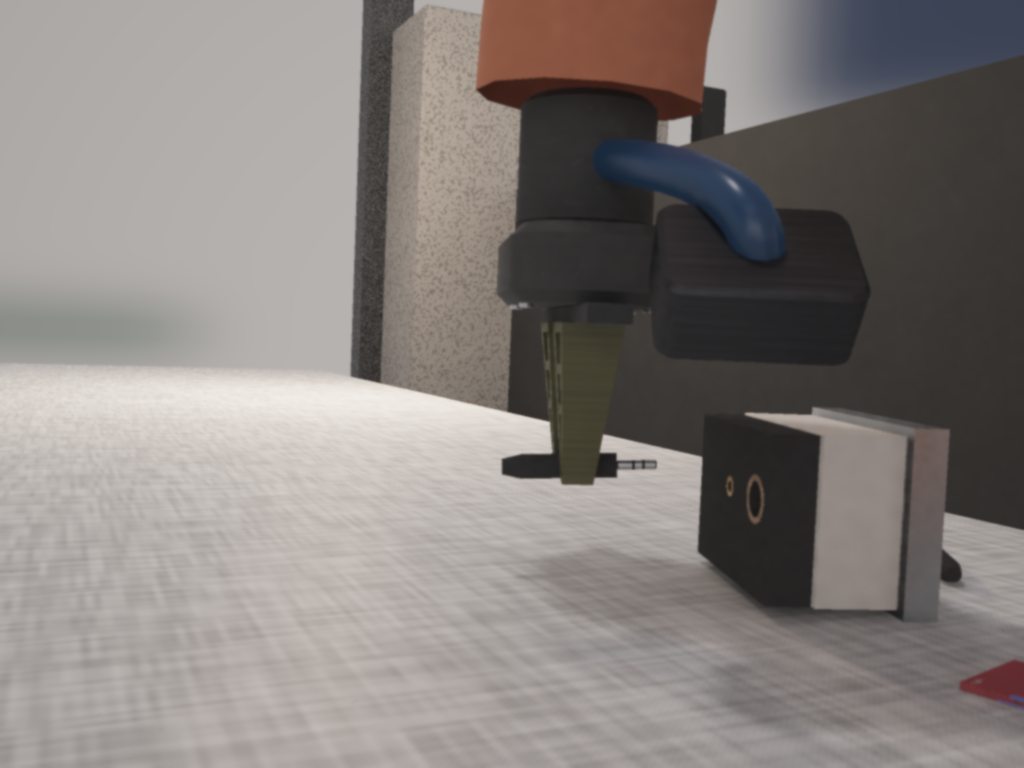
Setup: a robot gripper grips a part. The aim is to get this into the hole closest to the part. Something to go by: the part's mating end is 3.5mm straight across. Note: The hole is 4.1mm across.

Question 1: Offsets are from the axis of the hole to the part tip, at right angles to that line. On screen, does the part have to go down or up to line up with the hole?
Down
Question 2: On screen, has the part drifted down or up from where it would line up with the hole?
Up
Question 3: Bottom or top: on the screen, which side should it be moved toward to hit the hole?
bottom
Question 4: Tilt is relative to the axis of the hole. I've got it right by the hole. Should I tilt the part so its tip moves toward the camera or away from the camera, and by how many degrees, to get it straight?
Tip away from the camera, 9°
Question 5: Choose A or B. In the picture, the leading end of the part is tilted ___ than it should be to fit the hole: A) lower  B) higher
B
